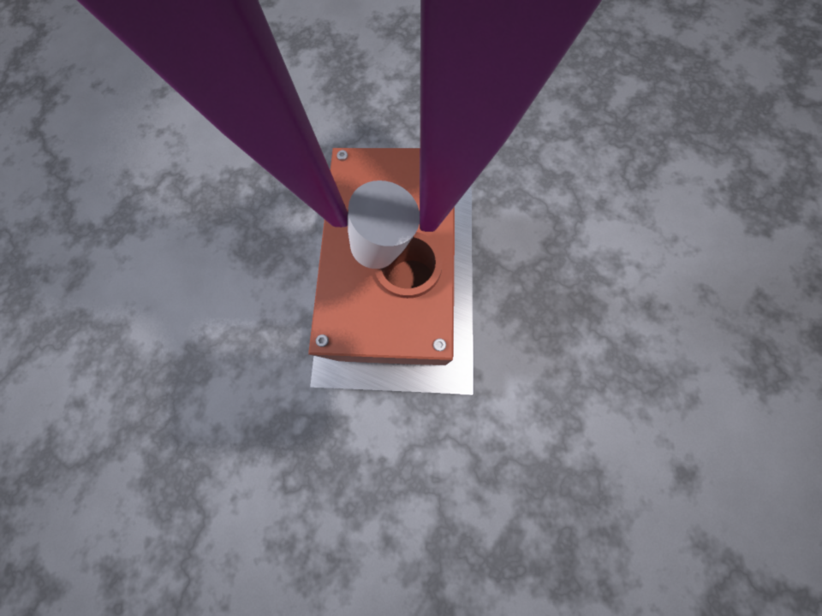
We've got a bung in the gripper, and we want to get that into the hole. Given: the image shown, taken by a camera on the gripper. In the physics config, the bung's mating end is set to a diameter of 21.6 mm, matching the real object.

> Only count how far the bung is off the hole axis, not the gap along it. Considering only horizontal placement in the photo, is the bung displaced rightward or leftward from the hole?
It's displaced leftward.
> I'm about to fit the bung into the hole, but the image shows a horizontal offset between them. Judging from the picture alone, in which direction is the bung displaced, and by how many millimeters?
Left, 11.3 mm.
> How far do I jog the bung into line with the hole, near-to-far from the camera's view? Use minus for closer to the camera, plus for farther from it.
-8.2 mm
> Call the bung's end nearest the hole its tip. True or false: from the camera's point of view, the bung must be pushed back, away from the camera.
False
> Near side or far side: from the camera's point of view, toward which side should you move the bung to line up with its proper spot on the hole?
Near side
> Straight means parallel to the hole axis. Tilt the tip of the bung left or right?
Right
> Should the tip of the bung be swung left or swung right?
It should be swung right.
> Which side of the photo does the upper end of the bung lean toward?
The right.
